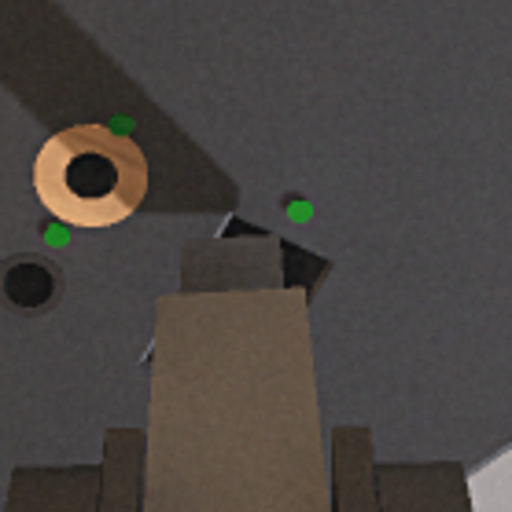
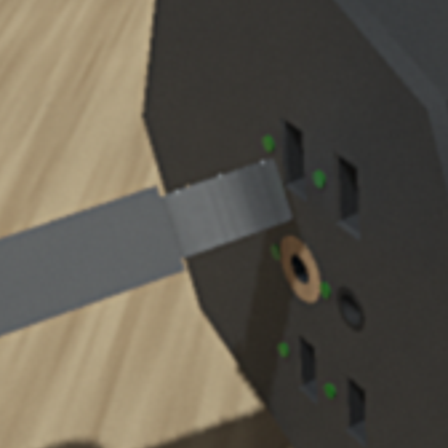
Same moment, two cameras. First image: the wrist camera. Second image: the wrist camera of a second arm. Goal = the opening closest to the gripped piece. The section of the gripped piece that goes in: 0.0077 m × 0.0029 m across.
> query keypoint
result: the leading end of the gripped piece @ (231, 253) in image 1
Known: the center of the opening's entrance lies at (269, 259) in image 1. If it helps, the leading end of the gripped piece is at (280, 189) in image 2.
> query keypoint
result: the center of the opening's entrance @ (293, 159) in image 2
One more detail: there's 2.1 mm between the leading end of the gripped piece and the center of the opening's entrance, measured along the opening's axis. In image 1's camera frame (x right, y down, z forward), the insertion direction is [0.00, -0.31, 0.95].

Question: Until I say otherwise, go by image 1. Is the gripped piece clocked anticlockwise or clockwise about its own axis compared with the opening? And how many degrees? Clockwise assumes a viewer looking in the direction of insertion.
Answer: 31° anticlockwise
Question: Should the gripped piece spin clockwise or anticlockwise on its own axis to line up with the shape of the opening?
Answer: clockwise
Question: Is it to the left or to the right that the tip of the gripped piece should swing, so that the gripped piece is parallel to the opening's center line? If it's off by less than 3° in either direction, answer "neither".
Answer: neither
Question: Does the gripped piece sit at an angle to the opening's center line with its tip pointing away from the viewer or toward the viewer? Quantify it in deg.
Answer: 9° away
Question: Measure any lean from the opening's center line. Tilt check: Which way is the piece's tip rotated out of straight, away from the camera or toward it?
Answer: The tip is rotated 9° away from the camera.
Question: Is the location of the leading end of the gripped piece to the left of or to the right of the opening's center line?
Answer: left
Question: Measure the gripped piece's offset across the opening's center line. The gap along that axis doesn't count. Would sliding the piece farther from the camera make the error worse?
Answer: No
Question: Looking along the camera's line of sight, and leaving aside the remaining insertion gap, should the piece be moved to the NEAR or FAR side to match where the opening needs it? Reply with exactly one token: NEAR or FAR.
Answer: FAR
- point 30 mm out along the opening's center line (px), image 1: (271, 484)
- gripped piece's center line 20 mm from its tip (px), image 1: (233, 354)
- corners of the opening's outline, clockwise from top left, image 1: (232, 217), (329, 263), (305, 301), (209, 256)
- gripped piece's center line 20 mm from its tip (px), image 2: (128, 241)
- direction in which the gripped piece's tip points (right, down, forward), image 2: [0.91, -0.33, 0.23]
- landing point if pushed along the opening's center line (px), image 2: (294, 183)
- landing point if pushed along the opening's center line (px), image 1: (232, 240)
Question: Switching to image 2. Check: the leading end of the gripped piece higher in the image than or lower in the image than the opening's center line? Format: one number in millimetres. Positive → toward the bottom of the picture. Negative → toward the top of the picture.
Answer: +2.8
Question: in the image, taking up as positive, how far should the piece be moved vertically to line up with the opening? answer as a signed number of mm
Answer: +2.8 mm
